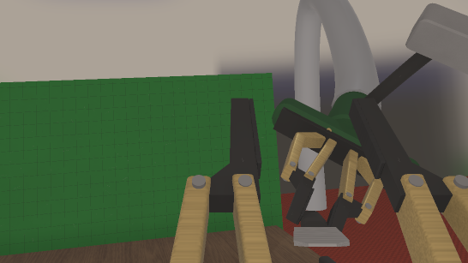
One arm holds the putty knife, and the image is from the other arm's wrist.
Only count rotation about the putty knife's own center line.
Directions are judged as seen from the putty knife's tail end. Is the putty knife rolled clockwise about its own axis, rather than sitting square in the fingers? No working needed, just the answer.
yes

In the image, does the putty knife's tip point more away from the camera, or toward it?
toward
